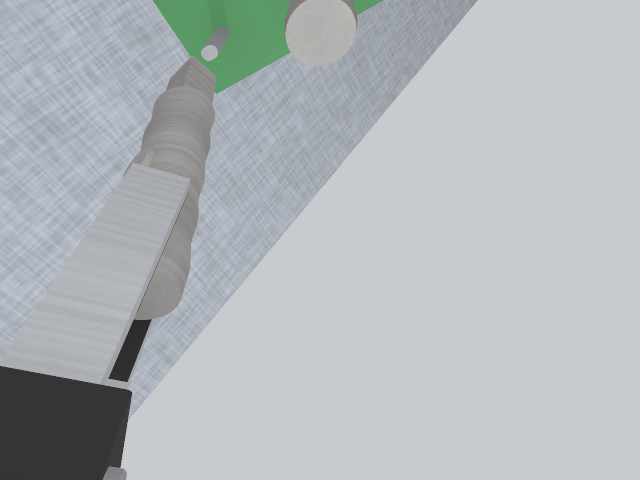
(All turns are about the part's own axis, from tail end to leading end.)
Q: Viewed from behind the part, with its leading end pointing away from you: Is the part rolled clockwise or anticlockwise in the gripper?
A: clockwise
